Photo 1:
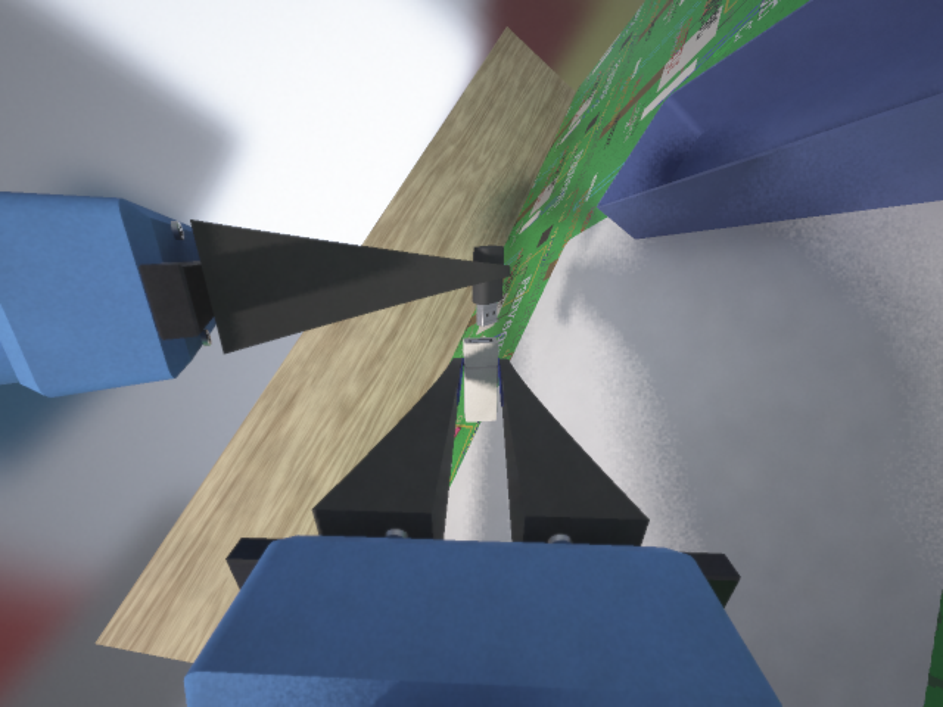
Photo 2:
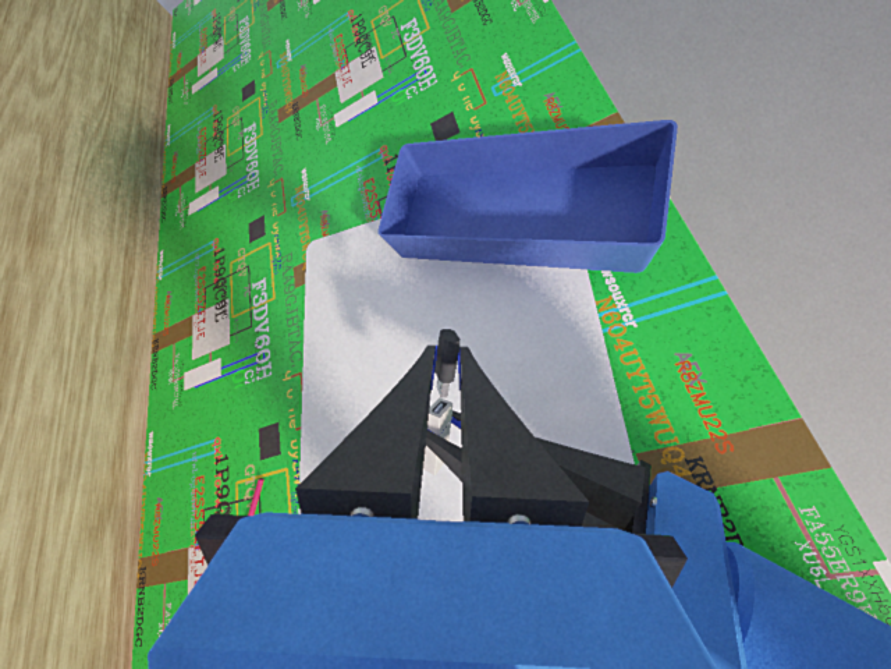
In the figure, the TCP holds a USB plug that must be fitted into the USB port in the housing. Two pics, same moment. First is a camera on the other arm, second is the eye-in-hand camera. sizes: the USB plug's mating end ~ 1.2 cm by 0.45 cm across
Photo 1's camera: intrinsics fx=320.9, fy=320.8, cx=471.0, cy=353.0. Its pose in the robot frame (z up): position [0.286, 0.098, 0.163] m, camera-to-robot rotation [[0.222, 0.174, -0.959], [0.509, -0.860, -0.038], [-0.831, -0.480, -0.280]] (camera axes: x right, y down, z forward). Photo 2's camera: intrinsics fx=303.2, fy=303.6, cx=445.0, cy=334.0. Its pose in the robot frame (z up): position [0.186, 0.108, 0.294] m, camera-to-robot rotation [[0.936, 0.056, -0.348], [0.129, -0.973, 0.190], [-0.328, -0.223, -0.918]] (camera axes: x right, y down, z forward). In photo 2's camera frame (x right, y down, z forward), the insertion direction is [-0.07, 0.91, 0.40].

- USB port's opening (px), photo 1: (480, 340)
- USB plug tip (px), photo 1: (486, 323)
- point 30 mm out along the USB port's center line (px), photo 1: (481, 283)
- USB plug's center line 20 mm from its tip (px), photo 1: (487, 286)
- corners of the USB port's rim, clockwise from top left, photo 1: (468, 339), (491, 338), (493, 341), (469, 342)
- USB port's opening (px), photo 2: (439, 407)
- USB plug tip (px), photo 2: (441, 392)
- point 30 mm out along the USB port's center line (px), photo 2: (443, 364)
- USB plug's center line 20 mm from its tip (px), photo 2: (445, 364)
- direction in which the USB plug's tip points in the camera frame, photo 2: [-0.13, 0.90, 0.42]
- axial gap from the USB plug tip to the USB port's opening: 8.9 mm
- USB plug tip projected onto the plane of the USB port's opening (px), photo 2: (440, 403)
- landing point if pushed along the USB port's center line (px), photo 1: (486, 339)
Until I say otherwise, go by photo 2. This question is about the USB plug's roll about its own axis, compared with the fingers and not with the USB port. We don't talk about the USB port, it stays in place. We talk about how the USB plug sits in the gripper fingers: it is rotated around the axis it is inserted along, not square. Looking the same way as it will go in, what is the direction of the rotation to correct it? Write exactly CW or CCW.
CW
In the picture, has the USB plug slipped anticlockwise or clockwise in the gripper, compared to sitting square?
anticlockwise
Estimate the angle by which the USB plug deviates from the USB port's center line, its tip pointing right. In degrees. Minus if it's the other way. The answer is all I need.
-3.0
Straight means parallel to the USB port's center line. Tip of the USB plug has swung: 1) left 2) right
1
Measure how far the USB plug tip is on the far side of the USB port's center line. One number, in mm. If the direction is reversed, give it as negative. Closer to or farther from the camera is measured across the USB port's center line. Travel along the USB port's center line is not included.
3.6
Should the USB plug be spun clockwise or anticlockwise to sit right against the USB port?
clockwise
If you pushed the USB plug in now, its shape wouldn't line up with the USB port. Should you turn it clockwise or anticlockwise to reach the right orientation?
Turn it clockwise.
